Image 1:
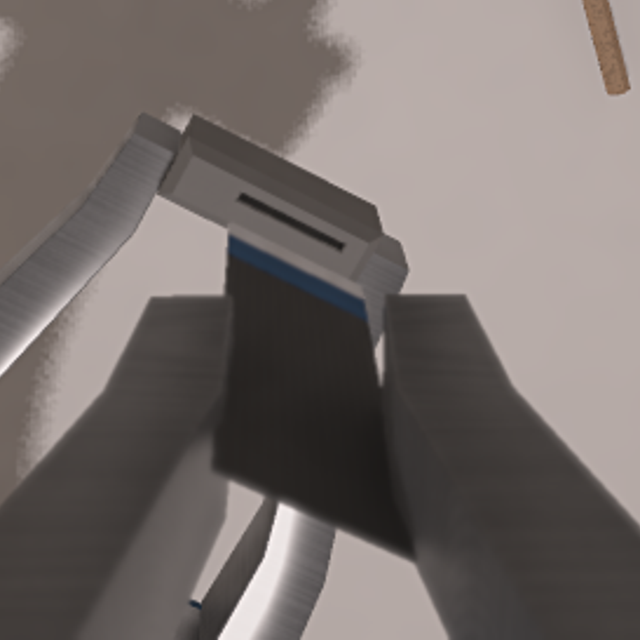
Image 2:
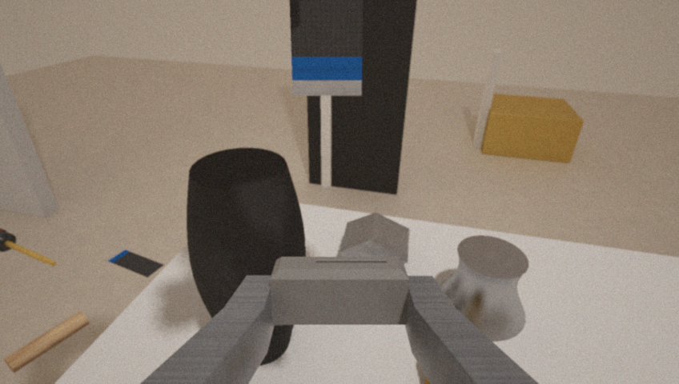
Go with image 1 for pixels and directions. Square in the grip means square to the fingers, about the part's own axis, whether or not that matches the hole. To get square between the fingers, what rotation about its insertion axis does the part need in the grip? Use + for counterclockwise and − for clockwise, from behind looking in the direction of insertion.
29°

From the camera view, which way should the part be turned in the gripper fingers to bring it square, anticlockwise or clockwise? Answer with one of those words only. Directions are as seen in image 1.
anticlockwise

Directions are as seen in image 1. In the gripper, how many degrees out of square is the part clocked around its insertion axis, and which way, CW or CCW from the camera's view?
29° CW

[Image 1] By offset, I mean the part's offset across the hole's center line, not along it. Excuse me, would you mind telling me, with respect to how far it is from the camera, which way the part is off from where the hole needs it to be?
Too near the camera

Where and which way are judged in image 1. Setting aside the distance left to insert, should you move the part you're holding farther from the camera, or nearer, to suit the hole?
Farther
